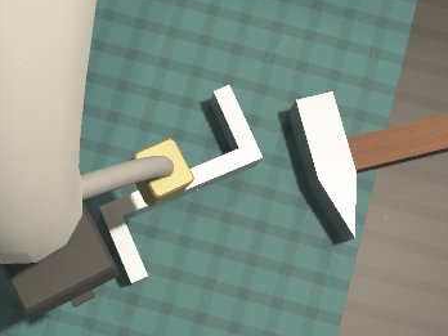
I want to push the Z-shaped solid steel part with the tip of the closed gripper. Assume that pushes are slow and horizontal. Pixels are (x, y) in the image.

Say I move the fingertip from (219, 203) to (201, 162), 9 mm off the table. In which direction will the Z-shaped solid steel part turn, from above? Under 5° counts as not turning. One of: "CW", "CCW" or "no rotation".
CCW
